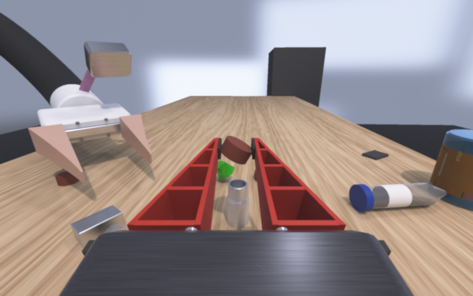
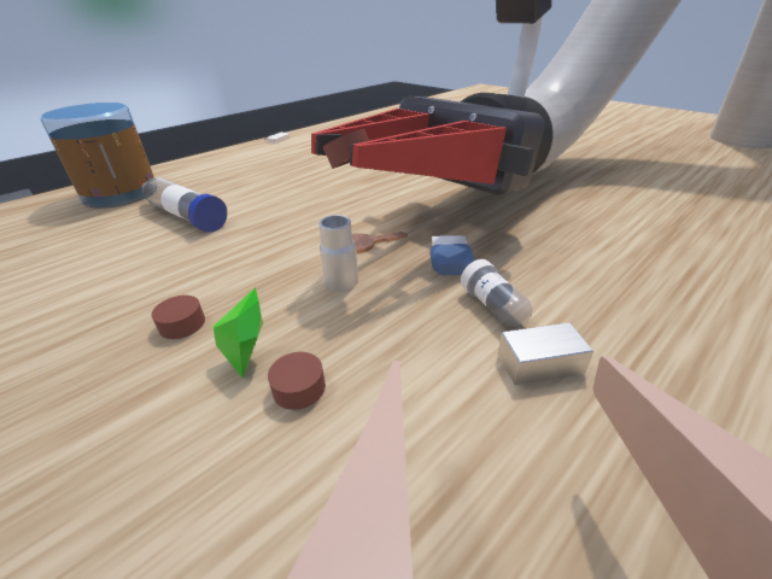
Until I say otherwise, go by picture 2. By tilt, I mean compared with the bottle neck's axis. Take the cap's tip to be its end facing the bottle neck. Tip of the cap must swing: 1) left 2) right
1

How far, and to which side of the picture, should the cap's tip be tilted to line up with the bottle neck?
18° to the left

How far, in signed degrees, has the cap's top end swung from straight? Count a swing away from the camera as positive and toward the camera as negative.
+23°

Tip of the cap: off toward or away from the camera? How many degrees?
Toward, 23°

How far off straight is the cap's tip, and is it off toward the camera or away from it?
23°, toward the camera

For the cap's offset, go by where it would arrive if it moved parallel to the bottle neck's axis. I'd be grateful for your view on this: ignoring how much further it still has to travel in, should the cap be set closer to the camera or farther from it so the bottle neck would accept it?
closer

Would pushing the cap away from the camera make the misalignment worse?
Yes

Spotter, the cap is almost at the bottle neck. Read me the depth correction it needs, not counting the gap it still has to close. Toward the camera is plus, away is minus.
+5.5 mm

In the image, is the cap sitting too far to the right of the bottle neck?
Yes

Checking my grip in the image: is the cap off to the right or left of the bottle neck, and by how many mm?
Right, 13.1 mm

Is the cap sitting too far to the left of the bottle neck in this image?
No
